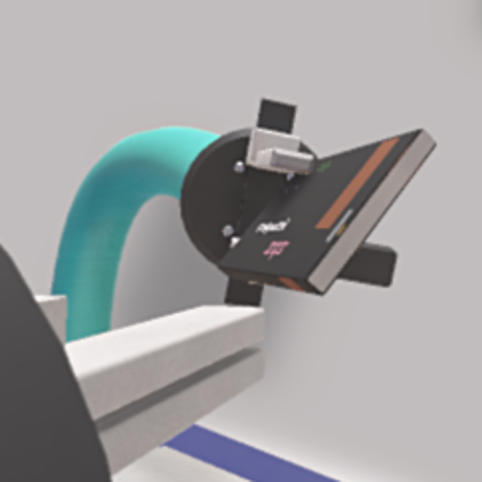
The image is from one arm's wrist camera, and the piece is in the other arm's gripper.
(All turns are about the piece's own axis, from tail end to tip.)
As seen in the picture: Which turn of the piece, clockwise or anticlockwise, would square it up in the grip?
anticlockwise
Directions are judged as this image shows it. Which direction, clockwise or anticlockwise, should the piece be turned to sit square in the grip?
anticlockwise
